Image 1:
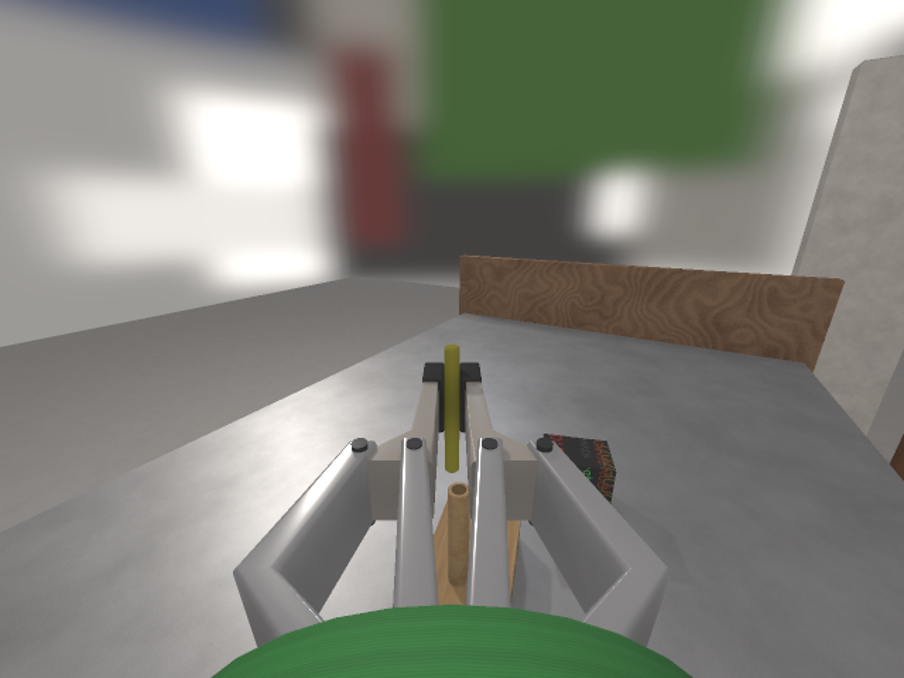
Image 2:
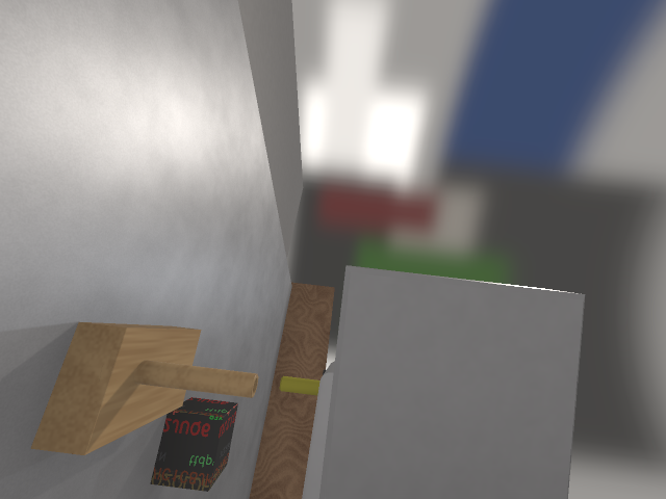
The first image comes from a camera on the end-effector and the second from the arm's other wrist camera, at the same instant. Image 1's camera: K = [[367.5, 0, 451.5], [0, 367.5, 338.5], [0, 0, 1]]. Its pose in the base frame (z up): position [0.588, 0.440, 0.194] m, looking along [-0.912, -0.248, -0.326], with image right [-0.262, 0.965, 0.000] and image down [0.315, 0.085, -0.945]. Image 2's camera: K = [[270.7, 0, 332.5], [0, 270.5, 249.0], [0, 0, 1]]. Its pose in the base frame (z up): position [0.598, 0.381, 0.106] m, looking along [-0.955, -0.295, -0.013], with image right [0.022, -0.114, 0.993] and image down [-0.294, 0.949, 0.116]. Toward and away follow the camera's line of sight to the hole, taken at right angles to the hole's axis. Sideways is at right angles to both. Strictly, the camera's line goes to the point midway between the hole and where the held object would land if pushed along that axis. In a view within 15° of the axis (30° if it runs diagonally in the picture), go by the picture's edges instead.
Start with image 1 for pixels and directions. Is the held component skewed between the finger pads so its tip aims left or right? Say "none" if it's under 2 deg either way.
none
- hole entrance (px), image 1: [458, 489]
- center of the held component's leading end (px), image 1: [452, 469]
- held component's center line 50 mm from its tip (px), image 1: [452, 364]
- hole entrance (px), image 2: [255, 385]
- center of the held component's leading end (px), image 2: [280, 383]
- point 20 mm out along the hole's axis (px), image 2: [297, 390]
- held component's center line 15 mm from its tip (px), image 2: [312, 387]
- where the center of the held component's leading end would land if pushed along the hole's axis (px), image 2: [255, 380]
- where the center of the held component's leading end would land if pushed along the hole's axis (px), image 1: [452, 491]
